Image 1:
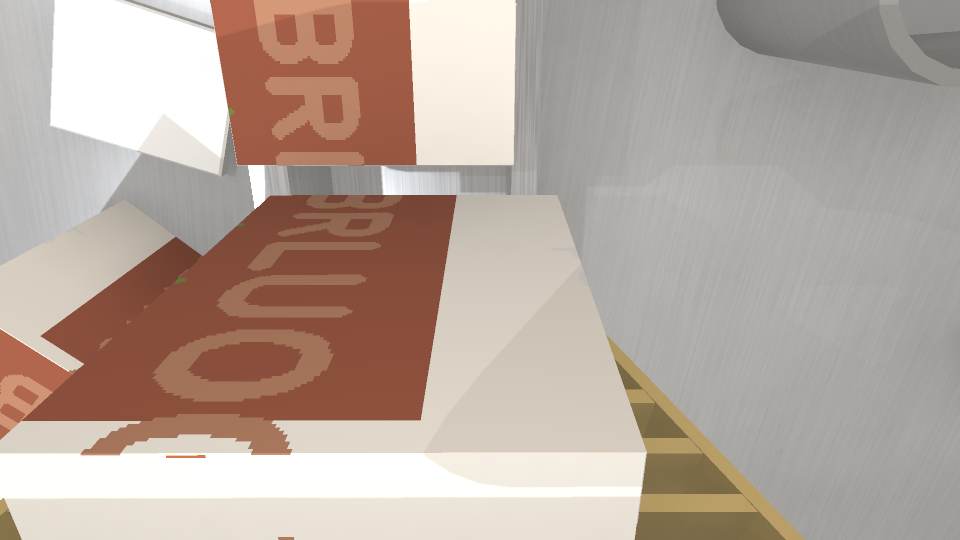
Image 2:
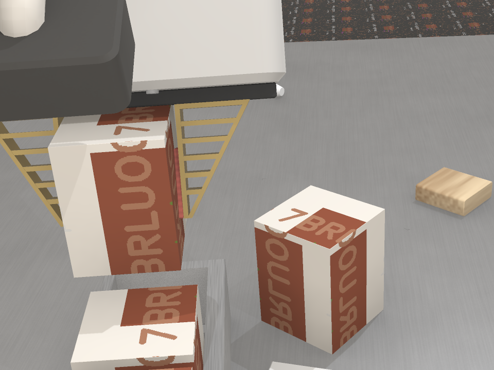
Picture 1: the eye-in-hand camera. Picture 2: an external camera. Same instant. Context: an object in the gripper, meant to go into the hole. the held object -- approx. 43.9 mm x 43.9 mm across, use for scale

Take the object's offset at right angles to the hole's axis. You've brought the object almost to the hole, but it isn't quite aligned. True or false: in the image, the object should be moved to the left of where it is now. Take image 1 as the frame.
True
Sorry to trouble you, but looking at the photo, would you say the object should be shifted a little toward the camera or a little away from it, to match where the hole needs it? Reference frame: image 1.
away
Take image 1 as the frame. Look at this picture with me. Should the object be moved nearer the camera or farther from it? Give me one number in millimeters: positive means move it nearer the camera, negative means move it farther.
-5.0 mm
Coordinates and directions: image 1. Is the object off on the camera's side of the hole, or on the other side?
the camera's side
